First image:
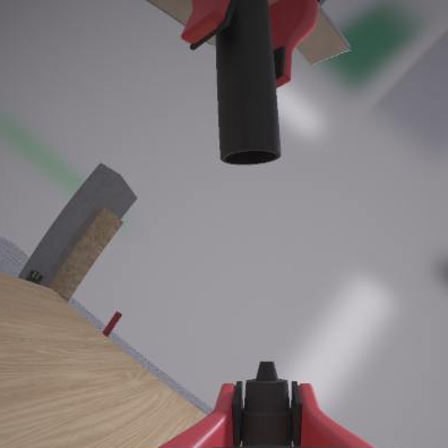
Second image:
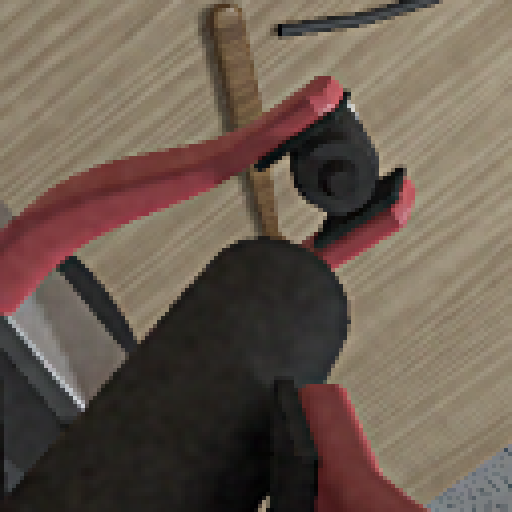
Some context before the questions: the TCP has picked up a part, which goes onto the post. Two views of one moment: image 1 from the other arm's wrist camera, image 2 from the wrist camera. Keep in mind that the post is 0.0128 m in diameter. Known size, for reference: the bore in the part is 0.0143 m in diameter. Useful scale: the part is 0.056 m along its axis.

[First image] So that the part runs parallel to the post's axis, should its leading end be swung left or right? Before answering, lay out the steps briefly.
Leading end at (250, 157)
50 mm back along its center line: (242, 18)
If it were straight, that would be at (254, 46)
The difference has a component of 10.6 px left
At about 3.1 px/mm, that's 10.6 / 3.1 = 3.4 mm
Its tail end leans asin(3.4 / 50) = 4° that way, so its leading end points right
Final answer: left
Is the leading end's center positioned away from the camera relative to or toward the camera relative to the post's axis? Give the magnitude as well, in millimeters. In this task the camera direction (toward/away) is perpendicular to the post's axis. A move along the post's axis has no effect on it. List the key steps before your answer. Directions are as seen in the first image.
Leading end at (250, 157), post at (266, 361)
Gap along the axis ≈ 55.3 mm
Pushed straight on, it lands at (248, 363)
Its miss has a component of 1.8 px toward the camera
Scale that way ≈ 0.18 px/mm
Offset = 1.8 / 0.18 = 10.0 mm
Final answer: 10.0 mm toward
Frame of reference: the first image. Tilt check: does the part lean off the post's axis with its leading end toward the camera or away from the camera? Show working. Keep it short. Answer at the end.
Leading end at (250, 157)
50 mm back along its center line: (242, 18)
If it were straight, that would be at (254, 46)
The difference has a component of 31.7 px toward the camera
At about 2.17 px/mm, that's 31.7 / 2.17 = 14.6 mm
Its tail end leans asin(14.6 / 50) = 17° that way, so its leading end points away from the camera
Final answer: away
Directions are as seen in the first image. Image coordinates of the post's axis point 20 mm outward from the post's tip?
(266, 288)
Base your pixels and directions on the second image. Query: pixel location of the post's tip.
(340, 184)
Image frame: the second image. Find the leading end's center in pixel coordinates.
(272, 309)
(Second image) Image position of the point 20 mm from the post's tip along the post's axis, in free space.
(350, 213)
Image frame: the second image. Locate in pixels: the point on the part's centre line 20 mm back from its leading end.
(212, 398)
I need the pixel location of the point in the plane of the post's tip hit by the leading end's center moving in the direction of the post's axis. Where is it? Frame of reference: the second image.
(269, 200)
